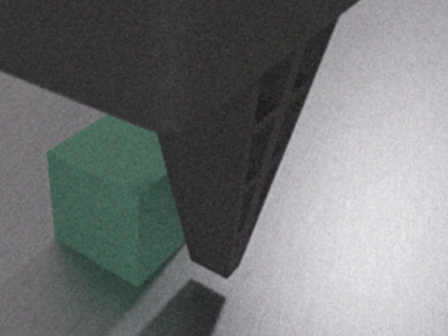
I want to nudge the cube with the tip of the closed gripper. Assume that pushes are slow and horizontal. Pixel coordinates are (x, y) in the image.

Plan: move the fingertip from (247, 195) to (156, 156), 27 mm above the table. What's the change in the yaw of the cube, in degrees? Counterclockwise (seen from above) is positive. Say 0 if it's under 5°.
33
